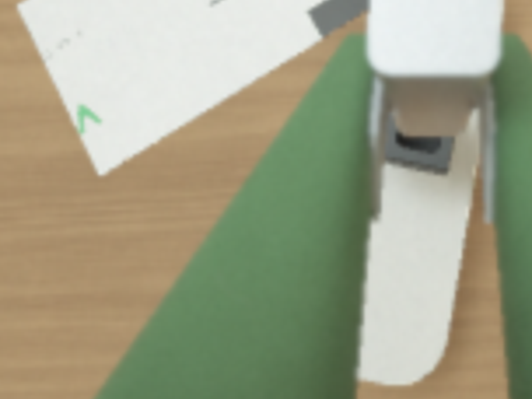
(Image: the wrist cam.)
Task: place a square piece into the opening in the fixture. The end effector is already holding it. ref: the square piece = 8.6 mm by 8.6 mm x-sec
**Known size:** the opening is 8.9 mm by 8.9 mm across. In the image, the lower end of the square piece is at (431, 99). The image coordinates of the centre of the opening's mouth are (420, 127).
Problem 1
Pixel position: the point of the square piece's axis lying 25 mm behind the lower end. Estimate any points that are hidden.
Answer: (432, 71)
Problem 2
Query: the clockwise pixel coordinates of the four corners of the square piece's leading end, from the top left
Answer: (397, 64), (466, 64), (467, 135), (396, 135)
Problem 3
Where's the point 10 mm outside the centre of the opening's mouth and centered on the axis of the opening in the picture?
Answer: (419, 123)
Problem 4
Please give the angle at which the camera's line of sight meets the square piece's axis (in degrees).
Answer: 6
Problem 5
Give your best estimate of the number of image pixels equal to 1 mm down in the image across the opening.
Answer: 4.9
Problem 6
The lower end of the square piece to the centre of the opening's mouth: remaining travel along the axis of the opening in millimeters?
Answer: Can't tell exactly from nearly end-on: about 77 to 99 mm. A look from the side would help.
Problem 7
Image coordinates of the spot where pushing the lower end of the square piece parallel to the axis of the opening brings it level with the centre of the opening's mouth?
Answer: (432, 143)
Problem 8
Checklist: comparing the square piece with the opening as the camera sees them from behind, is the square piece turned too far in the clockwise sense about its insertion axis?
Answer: No
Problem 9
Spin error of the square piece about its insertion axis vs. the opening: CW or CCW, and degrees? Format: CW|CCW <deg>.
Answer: CCW 11
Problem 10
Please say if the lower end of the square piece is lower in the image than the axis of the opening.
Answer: Yes
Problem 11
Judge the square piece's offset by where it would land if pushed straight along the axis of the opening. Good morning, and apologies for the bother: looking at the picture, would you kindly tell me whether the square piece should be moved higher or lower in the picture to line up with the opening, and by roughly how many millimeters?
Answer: Higher, by 3.3 mm
